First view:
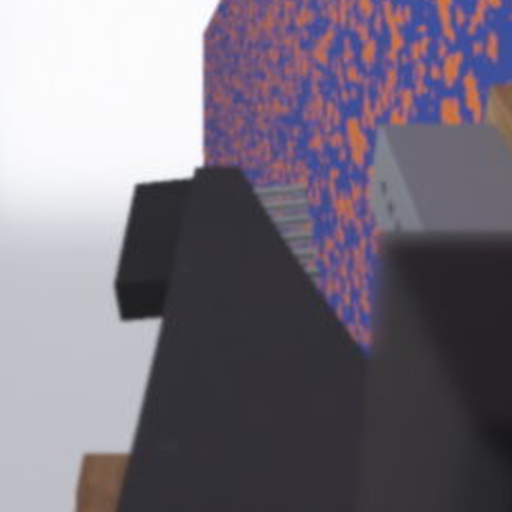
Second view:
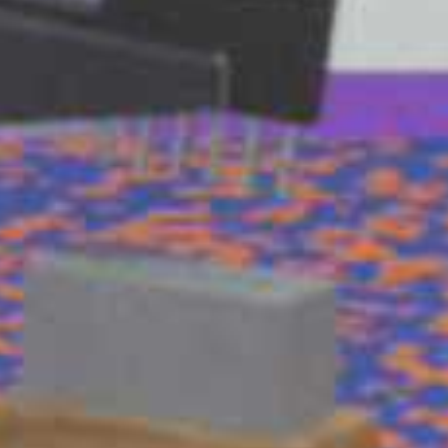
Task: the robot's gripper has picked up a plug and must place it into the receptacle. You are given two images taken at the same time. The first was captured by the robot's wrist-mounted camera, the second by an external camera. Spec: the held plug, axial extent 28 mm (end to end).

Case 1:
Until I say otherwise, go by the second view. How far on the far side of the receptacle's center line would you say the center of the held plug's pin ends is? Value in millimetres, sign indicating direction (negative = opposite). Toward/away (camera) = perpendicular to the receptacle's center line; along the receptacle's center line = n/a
-1.8
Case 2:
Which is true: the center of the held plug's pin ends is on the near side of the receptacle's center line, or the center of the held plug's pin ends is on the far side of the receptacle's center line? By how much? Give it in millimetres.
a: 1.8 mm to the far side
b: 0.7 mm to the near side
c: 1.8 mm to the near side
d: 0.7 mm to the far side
c
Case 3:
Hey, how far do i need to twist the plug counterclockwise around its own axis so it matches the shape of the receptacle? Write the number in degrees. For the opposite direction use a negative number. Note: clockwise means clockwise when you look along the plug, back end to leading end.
-10
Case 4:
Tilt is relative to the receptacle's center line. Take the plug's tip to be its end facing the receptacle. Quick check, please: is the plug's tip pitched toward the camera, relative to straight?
Yes
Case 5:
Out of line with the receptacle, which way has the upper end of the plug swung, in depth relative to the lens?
Away from the lens
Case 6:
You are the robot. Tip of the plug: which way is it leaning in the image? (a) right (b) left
b
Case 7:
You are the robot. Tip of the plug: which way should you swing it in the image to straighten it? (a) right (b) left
a
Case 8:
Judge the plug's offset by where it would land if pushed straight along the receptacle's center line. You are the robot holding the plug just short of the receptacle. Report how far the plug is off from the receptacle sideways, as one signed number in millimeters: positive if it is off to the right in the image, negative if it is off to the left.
+1.4 mm
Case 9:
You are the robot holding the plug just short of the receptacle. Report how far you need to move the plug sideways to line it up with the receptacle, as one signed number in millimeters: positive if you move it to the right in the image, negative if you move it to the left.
-1.4 mm
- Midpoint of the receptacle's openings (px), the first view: (401, 241)
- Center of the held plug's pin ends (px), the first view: (311, 227)
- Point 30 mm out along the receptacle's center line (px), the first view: (202, 241)
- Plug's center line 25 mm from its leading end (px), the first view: (149, 243)
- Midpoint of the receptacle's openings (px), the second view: (181, 270)
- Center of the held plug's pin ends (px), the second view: (192, 179)
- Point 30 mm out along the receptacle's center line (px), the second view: (183, 55)
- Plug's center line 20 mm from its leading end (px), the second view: (214, 34)
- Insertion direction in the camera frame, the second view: [-0.04, 0.97, 0.26]
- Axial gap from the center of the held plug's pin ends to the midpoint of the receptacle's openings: 13.3 mm
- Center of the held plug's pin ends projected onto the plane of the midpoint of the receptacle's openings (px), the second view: (191, 274)
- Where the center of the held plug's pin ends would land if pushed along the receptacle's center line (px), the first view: (399, 227)
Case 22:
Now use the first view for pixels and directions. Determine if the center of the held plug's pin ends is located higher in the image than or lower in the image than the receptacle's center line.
Higher
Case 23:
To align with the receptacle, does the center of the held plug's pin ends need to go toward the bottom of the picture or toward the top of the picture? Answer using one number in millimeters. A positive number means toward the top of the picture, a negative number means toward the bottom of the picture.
-2.0
